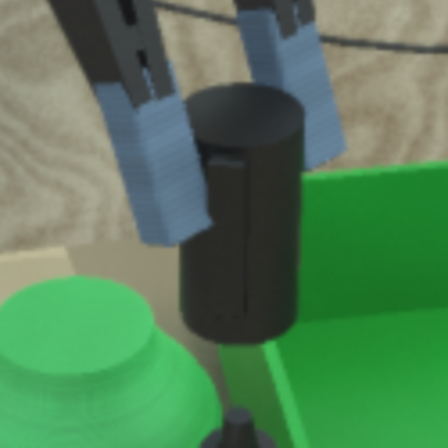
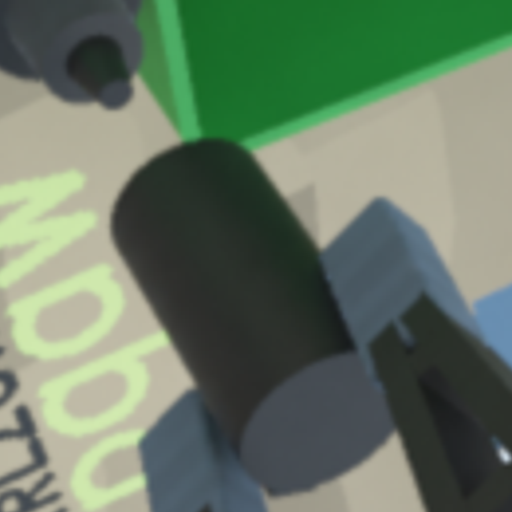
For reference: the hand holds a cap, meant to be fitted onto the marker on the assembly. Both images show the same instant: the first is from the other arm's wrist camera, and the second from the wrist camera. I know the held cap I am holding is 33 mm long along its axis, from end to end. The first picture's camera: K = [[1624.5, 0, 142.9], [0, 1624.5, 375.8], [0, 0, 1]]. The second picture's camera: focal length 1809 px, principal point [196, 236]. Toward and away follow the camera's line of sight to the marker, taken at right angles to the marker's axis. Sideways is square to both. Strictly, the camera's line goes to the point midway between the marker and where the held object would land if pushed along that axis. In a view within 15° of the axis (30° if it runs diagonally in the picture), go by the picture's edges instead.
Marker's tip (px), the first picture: [238, 415]
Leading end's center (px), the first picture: [239, 311]
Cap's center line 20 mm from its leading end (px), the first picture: [240, 197]
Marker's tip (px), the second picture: [116, 95]
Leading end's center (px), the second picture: [186, 204]
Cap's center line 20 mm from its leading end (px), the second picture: [266, 328]
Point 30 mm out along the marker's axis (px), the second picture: [224, 262]
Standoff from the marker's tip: 2.01 cm
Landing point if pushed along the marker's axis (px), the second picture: [116, 95]
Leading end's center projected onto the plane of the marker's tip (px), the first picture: [238, 415]

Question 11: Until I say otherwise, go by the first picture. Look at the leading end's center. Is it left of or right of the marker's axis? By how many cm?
0.00 cm

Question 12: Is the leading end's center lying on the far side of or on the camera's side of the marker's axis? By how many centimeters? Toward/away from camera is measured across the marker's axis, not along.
0.00 cm
